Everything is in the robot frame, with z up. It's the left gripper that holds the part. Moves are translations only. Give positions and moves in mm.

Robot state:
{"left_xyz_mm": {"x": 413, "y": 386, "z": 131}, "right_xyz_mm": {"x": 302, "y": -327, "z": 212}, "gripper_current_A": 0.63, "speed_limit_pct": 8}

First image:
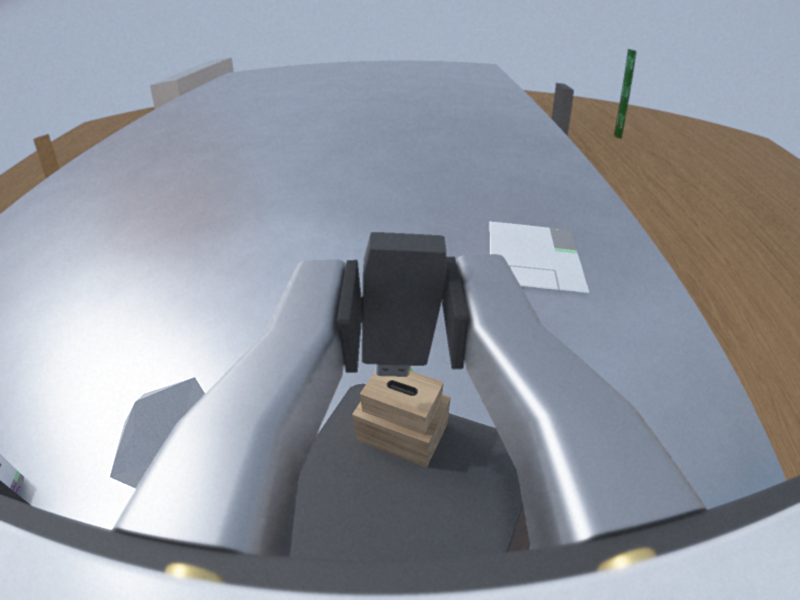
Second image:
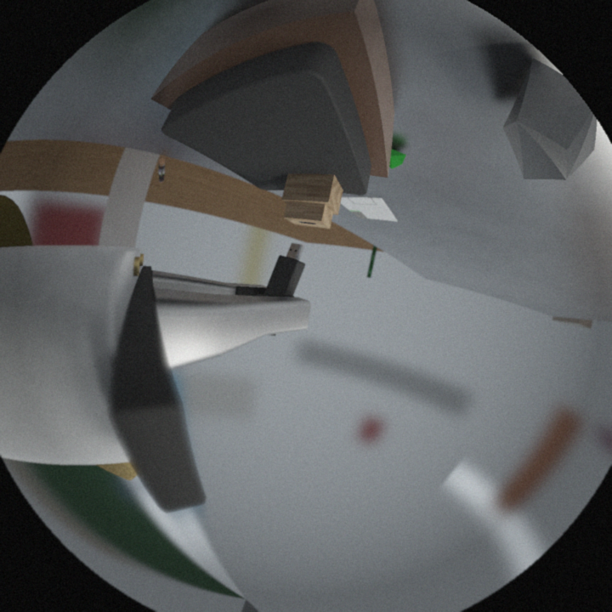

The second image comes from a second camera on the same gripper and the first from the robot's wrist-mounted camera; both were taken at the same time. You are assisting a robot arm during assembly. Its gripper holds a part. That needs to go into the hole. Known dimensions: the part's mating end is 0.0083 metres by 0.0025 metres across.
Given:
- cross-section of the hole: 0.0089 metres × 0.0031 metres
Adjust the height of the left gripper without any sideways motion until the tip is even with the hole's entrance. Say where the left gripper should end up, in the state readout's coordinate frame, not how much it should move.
{"x": 413, "y": 386, "z": 120}
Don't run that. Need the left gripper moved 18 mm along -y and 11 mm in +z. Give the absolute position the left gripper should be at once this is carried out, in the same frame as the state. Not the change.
{"x": 413, "y": 368, "z": 142}
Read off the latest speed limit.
8%
